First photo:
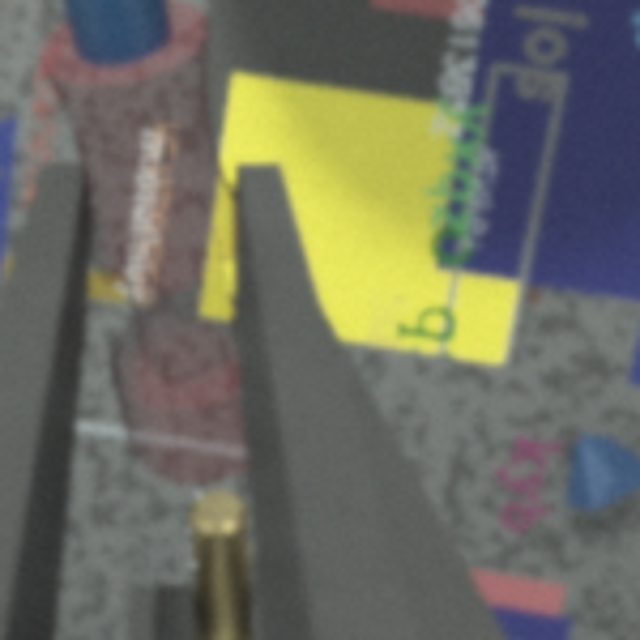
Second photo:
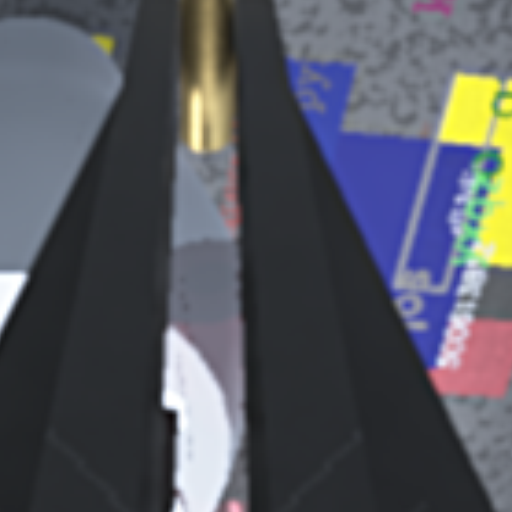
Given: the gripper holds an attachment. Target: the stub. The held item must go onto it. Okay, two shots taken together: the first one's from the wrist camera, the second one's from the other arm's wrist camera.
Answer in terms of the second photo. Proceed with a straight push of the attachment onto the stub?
Not yet. Tilt the attachment's tail end 6.8° to the left and 5.6° away from the viewer, pivoting on its leading end. Shift the attachment 1 mm to the left and 5 mm away from the viewer. Then push it straight on.
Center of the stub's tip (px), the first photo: [218, 507]
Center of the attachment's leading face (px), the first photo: [207, 420]
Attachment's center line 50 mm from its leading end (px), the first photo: [125, 48]
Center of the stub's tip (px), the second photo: [206, 140]
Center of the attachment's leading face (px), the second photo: [208, 277]
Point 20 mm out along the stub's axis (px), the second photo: [205, 270]
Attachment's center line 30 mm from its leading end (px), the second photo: [233, 480]
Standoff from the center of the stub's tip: 17 mm
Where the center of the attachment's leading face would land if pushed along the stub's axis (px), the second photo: [209, 163]
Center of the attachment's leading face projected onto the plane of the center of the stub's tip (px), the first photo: [214, 539]

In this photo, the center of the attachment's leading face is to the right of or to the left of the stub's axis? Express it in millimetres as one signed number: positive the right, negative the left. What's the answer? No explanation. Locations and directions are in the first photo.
-1

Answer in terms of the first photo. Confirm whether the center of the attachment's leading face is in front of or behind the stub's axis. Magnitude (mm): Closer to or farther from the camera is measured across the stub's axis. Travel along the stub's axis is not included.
In front, 5 mm
